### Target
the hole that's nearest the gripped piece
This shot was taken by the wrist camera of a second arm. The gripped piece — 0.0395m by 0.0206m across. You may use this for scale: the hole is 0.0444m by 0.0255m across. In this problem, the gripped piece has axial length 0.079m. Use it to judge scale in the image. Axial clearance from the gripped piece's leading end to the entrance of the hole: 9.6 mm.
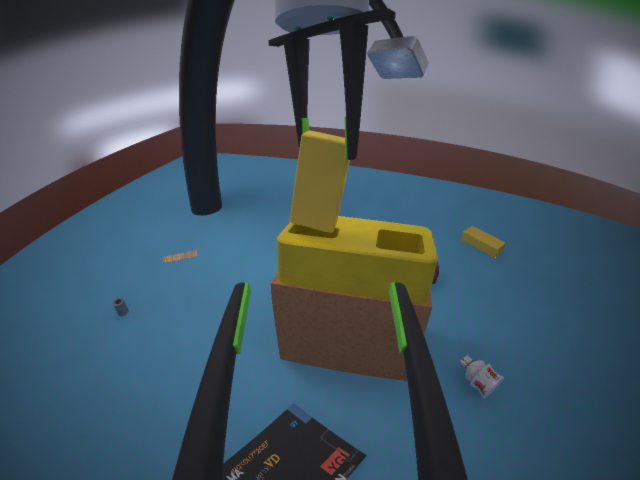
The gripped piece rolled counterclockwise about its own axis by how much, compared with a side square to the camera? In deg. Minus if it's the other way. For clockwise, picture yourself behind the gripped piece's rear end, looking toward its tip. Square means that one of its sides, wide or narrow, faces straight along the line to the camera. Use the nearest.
-10
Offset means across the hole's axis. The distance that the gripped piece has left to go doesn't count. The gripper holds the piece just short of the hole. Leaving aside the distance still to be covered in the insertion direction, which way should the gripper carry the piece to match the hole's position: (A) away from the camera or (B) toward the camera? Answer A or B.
A
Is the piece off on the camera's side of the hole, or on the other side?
the camera's side
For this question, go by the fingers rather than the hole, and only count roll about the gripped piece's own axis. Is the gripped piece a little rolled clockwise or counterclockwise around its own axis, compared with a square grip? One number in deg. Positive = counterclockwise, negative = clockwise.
31
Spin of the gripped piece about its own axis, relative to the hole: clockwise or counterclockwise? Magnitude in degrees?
0°
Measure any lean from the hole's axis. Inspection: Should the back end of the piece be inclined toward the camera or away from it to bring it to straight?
The back end should be inclined 6° away from the camera.
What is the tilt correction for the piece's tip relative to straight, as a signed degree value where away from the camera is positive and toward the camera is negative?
-6°
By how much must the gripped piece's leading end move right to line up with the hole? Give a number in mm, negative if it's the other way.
1.1
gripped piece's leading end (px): x=313, y=223
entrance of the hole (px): x=314, y=229
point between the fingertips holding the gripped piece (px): x=326, y=157
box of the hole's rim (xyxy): [286, 222, 340, 238]
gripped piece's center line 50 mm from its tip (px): x=322, y=170
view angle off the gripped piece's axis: 62°
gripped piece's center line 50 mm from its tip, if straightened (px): x=314, y=168
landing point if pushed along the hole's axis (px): x=312, y=233
